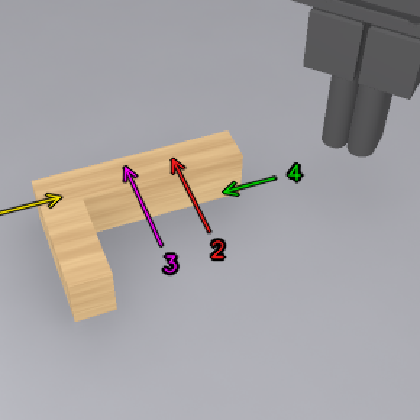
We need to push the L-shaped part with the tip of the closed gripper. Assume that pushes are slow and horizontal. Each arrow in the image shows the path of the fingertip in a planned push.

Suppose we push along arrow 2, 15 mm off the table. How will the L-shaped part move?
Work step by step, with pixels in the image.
The push goes from [209, 231] to [173, 160].
In the image, it goes mostly up.
The center of mass is at [121, 208].
The push's line passes right of the center of mass.
Pushing up, right of the center of mass, turns it counterclockwise.
Answer: It slides, and turns counterclockwise by about 30° (seen from above).
